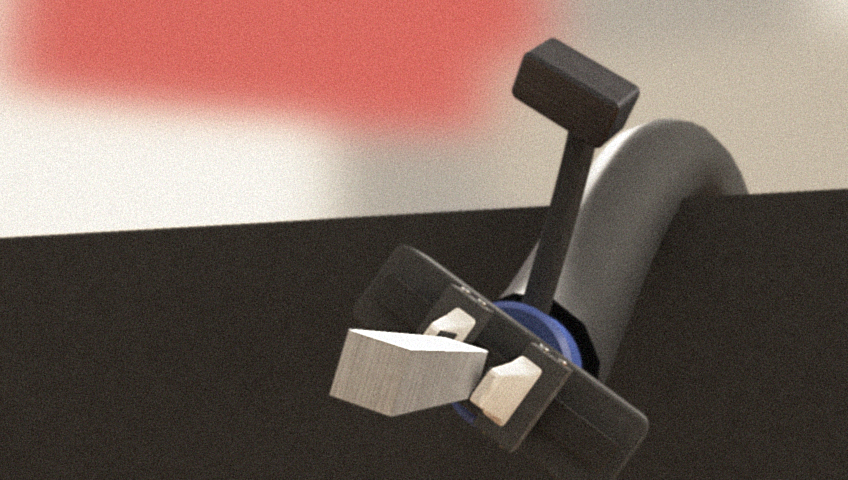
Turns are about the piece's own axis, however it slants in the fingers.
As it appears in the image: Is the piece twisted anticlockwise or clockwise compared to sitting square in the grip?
anticlockwise
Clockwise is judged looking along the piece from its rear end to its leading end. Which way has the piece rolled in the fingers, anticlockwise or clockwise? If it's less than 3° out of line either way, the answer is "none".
clockwise
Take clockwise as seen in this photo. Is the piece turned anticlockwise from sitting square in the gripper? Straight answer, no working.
yes
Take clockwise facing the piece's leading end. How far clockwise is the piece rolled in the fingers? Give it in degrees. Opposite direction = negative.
-20
